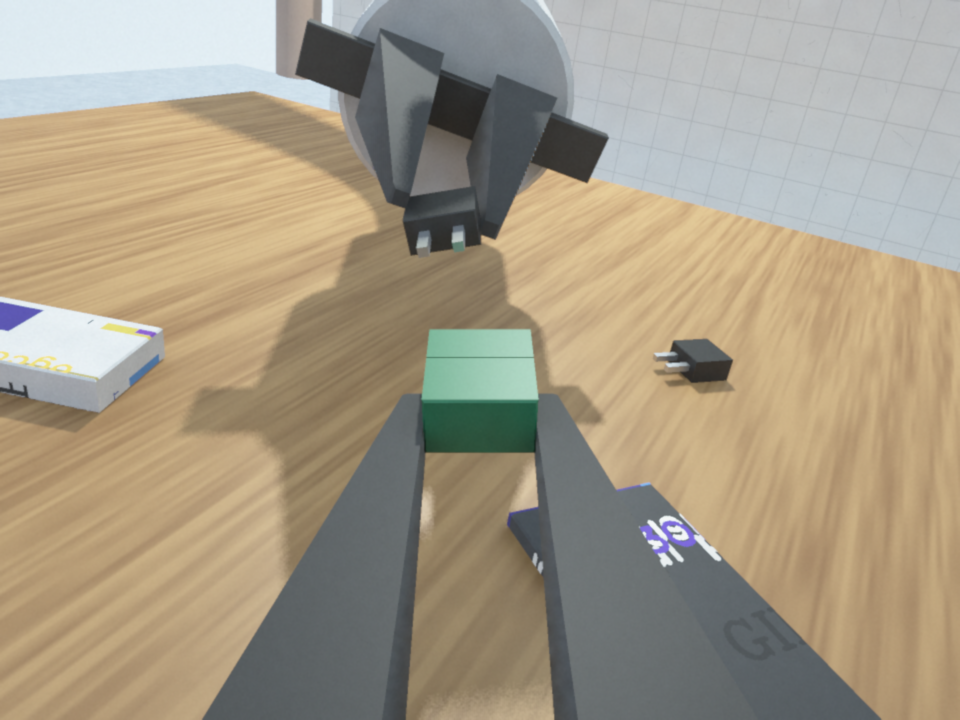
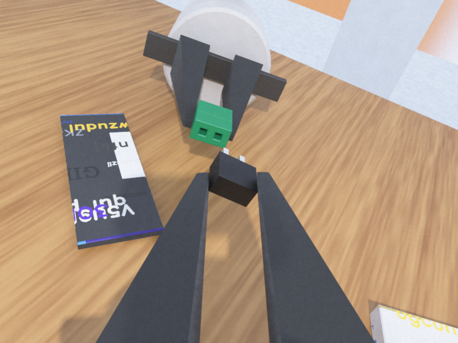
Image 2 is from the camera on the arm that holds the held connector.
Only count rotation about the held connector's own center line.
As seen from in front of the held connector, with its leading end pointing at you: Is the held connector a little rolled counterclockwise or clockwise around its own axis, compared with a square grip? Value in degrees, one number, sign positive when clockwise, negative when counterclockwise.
-29.9
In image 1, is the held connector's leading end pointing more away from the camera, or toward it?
Toward
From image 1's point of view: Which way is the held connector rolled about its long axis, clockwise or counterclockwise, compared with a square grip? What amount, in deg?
Counterclockwise, 29.9°
